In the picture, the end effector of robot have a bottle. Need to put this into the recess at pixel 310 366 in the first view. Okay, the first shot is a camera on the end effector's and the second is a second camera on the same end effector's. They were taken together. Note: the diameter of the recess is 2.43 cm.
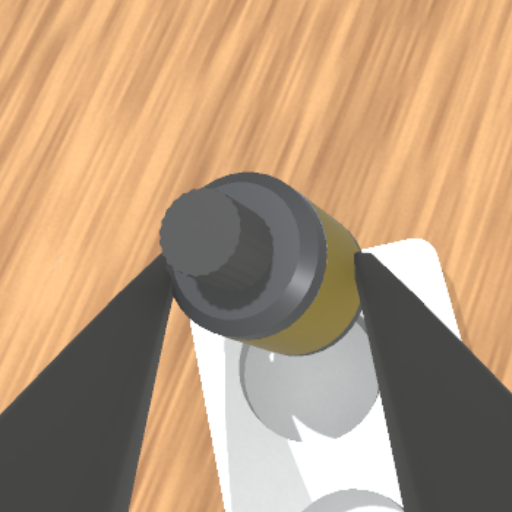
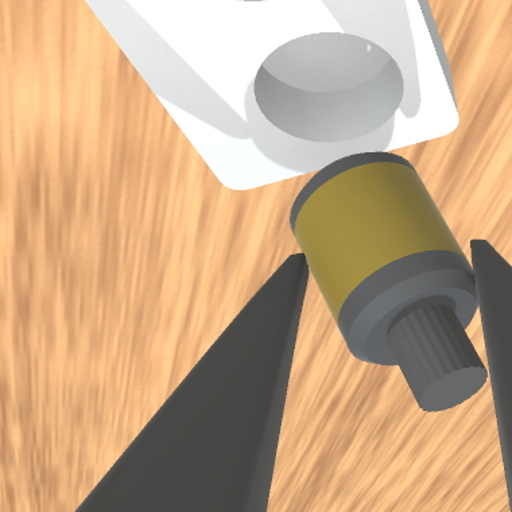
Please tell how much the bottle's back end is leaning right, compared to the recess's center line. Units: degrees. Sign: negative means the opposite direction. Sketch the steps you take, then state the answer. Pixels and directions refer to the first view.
Leading end at (302, 284)
30 mm back along its center line: (232, 247)
If it were straight, that would be at (296, 246)
The difference has a component of 65.1 px left
At about 7.28 px/mm, that's 65.1 / 7.28 = 8.9 mm
Its back end leans asin(8.9 / 30) = 17° that way, so its leading end points right
=> -17
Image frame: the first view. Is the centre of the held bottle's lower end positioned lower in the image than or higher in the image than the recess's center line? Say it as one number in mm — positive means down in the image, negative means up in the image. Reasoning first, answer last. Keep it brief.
Leading end at (302, 284), recess at (310, 366)
Gap along the axis ≈ 12.3 mm
Pushed straight in, it lands at (304, 296)
Its miss has a component of 70.8 px up in the image
Scale that way ≈ 5.99 px/mm
Offset = 70.8 / 5.99 = 11.8 mm
=> -11.8
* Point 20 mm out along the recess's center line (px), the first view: (307, 354)
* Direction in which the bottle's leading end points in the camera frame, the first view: [0.35, 0.36, 0.86]
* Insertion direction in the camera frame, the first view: [0.06, 0.38, 0.92]
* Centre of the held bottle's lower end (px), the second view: (350, 195)
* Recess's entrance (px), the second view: (329, 90)
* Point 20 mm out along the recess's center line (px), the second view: (339, 186)
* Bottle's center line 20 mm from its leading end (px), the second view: (398, 284)
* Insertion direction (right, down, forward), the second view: [-0.14, -0.88, 0.46]
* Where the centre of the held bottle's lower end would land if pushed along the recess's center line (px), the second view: (344, 139)
